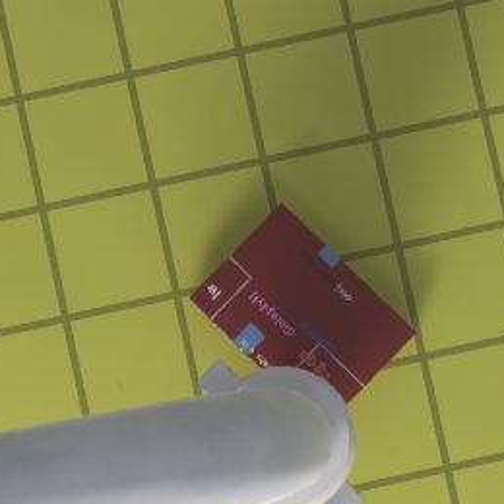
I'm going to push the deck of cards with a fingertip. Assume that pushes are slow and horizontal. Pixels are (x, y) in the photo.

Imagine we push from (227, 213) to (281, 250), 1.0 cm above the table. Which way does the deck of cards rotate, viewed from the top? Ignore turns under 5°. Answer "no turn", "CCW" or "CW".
CW
